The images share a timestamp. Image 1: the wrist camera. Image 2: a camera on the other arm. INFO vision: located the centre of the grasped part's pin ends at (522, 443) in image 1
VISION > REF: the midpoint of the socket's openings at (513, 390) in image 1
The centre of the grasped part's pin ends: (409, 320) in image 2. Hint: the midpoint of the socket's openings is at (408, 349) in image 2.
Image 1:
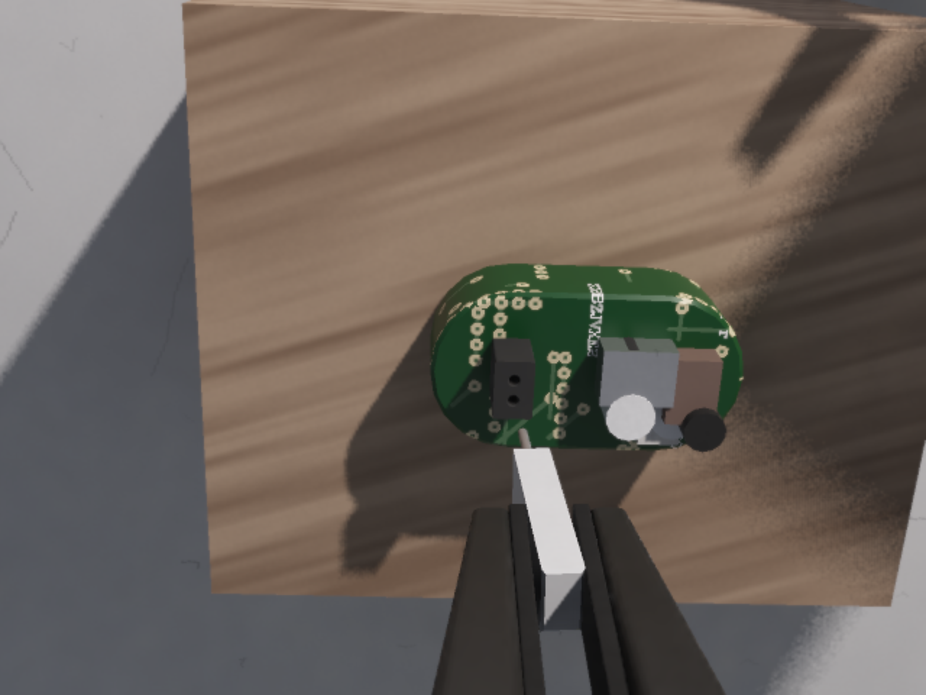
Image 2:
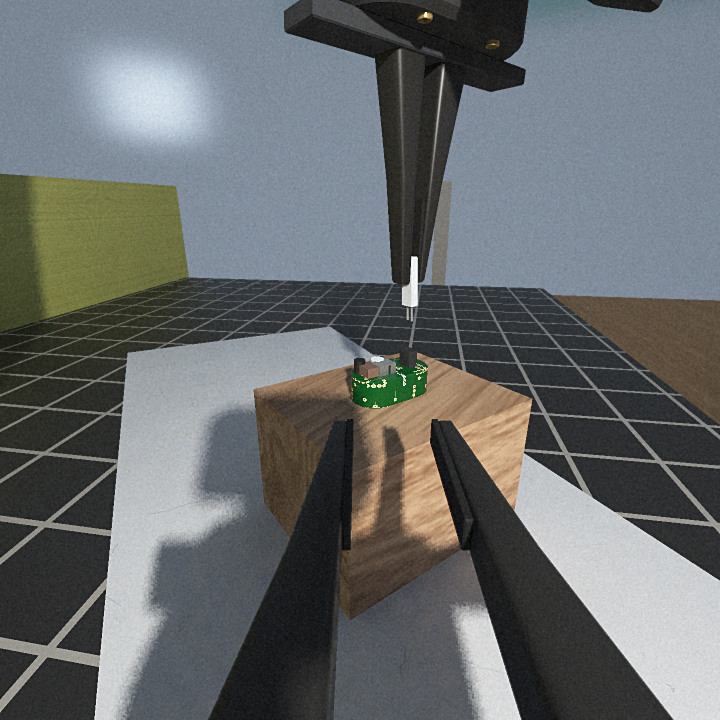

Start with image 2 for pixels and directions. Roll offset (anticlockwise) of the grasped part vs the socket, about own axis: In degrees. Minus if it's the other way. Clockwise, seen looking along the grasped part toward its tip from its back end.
2
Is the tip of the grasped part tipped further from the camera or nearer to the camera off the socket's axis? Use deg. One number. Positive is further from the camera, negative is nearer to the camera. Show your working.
If it were straight, the grasped part would be seen about 75° from end-on
It's seen about 74° from end-on
Its back end leans 75 - 74 = 1° nearer to the camera, so its tip points further from the camera
So: 1
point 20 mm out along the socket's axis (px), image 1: (526, 470)
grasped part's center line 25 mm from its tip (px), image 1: (557, 580)
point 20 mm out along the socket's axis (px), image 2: (410, 306)
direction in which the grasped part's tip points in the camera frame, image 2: [0.05, 0.93, 0.36]
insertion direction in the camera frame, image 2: [0.00, 0.94, 0.35]
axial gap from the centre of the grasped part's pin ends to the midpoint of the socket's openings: 13.7 mm
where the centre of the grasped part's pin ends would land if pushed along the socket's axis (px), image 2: (408, 349)
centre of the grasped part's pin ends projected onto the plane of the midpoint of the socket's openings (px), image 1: (513, 391)
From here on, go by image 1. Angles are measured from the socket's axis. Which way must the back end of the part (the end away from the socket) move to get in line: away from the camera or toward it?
Toward it
